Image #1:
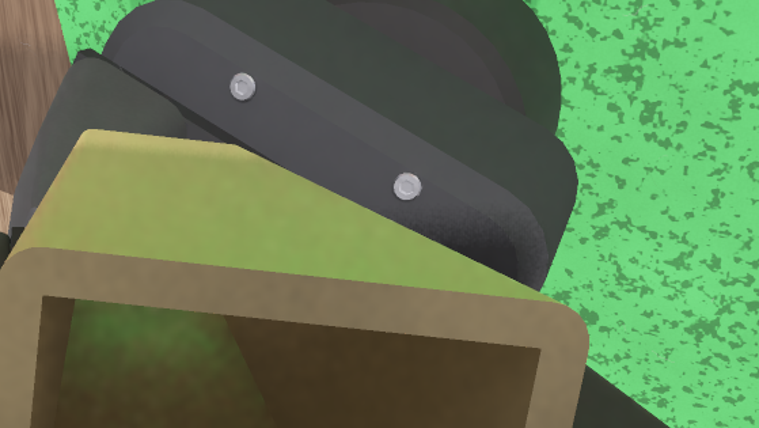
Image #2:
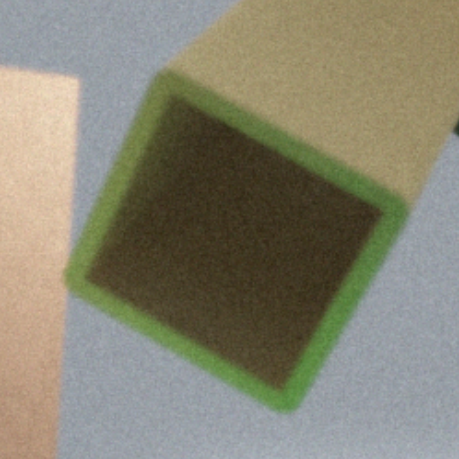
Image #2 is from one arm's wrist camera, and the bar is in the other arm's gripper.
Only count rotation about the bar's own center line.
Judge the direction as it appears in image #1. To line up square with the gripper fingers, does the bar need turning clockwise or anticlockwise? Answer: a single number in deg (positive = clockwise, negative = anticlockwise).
-7

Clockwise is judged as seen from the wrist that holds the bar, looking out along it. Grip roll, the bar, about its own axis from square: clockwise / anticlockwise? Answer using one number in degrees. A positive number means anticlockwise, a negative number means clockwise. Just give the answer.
-7
